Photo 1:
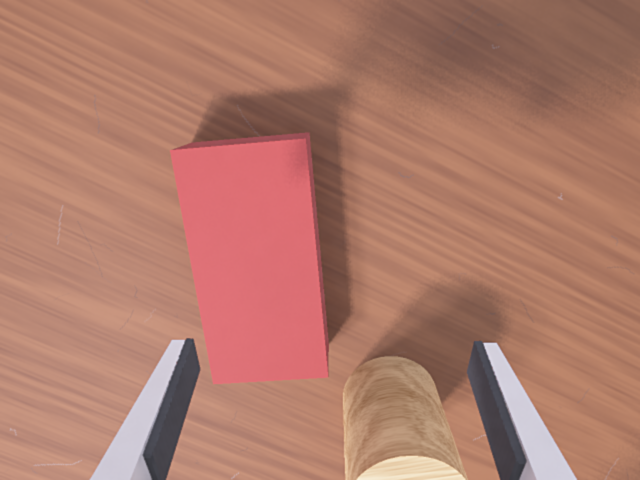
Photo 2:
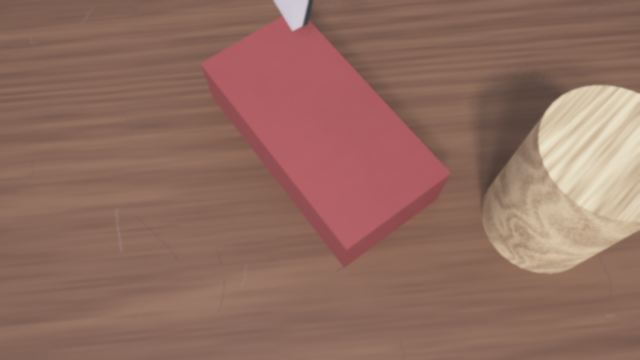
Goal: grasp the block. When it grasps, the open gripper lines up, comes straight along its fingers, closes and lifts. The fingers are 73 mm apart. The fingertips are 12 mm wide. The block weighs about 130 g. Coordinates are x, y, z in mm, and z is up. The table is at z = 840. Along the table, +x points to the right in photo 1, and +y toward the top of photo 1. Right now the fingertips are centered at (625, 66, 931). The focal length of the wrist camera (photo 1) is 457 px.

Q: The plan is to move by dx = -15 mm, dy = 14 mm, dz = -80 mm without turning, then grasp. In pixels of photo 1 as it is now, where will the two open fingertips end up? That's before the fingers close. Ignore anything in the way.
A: (212, 222) and (382, 222)

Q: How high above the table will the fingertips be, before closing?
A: 11 mm

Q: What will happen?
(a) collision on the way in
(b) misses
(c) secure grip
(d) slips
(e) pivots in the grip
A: a

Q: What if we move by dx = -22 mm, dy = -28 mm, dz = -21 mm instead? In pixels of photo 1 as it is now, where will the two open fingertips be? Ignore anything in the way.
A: (155, 391) and (375, 394)

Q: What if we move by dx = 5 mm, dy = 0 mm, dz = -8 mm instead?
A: (223, 338) and (480, 340)
